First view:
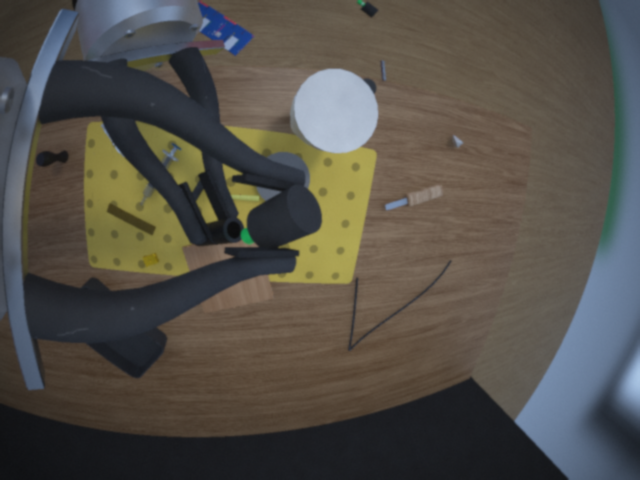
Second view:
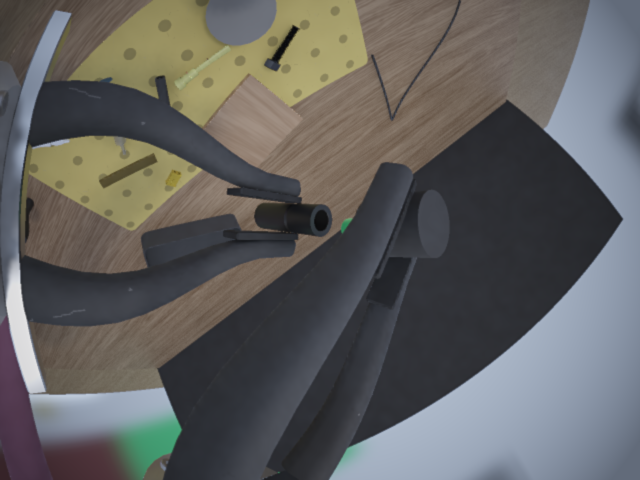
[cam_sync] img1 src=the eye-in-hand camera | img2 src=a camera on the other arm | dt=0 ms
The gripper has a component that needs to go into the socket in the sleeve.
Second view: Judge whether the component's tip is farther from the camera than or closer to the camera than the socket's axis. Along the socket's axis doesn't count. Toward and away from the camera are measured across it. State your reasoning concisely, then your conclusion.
The second view: leading end at [348, 229], socket at [321, 220]
The first view: leading end at [247, 236], socket at [234, 229]
Let g be the gap along the axis, d the offset away from the second view's camera, and s the offset downward in the second view
s ≈ 2.0 mm
In the second view it looks 9.8 mm out along the axis: 0.75 g + 0.66 d - 0.01 s = 9.8
In the first view it looks 3.9 mm across the axis (down is positive): 0.93 d + 0.36 s = 3.9
Solving: g = 10.1 mm, d = 3.4 mm
Final answer: farther

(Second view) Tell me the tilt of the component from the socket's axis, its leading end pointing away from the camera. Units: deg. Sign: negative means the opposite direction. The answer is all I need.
10

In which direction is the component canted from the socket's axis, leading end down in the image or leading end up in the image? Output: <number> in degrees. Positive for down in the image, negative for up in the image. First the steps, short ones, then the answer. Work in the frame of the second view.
Leading end at [348, 229]
30 mm back along its center line: [420, 224]
If it were straight, that would be at [427, 238]
The difference has a component of 12.8 px up in the image
At about 3.41 px/mm, that's 12.8 / 3.41 = 3.8 mm
Its back end leans asin(3.8 / 30) = 7° that way, so its leading end points down in the image
Final answer: 7

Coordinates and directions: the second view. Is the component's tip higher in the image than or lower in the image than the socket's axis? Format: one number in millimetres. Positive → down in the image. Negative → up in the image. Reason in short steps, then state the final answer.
Leading end at [348, 229], socket at [321, 220]
Gap along the axis ≈ 10.1 mm
Pushed straight in, it lands at [327, 226]
Its miss has a component of 5.4 px down in the image
Scale that way ≈ 2.64 px/mm
Offset = 5.4 / 2.64 = 2.0 mm
Final answer: 2.0
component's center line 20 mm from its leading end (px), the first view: [277, 221]
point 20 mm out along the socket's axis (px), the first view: [261, 225]
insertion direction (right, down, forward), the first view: [-0.79, 0.07, 0.61]
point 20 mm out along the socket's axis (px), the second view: [367, 225]
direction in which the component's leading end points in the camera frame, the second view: [-0.62, 0.01, 0.79]
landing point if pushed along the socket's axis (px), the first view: [234, 238]
